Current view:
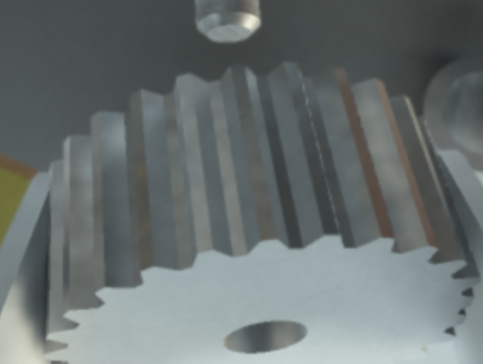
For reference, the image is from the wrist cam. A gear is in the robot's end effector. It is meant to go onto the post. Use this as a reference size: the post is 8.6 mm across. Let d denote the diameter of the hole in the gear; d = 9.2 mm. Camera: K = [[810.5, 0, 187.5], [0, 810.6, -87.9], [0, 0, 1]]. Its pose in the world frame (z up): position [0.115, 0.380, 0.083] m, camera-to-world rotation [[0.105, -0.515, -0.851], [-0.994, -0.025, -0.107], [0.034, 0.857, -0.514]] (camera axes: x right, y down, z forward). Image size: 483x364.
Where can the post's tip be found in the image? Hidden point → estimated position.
[229, 33]
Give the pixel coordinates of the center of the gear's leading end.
[239, 177]
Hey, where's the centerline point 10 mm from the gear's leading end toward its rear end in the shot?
[252, 256]
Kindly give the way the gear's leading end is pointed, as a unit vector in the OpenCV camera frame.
[-0.10, -0.68, 0.72]
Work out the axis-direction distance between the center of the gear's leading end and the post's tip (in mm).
18.7
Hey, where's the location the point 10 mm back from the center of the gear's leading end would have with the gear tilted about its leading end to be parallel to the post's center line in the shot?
[245, 264]
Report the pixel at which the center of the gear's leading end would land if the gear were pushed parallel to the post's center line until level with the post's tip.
[230, 36]
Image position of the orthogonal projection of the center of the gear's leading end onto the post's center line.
[238, 175]
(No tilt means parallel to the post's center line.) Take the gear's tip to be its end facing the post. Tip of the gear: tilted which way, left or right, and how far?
5° to the left
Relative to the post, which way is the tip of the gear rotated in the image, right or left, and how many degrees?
Left, 5 degrees
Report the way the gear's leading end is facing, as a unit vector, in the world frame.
[-0.28, 0.04, -0.96]
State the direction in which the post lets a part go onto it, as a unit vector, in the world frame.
[0.00, 0.00, -1.00]
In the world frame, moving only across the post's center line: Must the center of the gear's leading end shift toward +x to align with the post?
Yes
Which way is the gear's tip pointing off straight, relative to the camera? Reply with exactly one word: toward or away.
away
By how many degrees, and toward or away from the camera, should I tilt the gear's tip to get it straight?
15 degrees, toward the camera.
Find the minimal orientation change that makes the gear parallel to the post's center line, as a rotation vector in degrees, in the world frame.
[-3, -16, 0]
